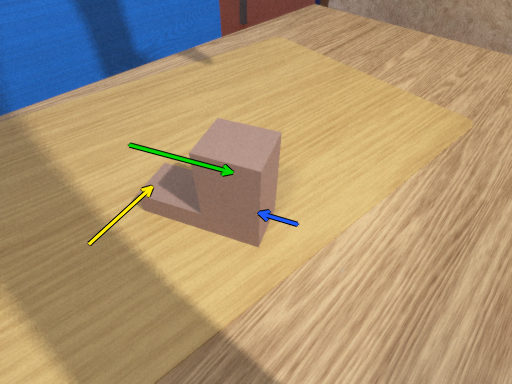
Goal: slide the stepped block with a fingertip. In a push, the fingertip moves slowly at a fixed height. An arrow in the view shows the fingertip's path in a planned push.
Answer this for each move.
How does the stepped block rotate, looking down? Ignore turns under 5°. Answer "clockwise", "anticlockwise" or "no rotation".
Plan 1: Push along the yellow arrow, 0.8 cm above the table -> clockwise
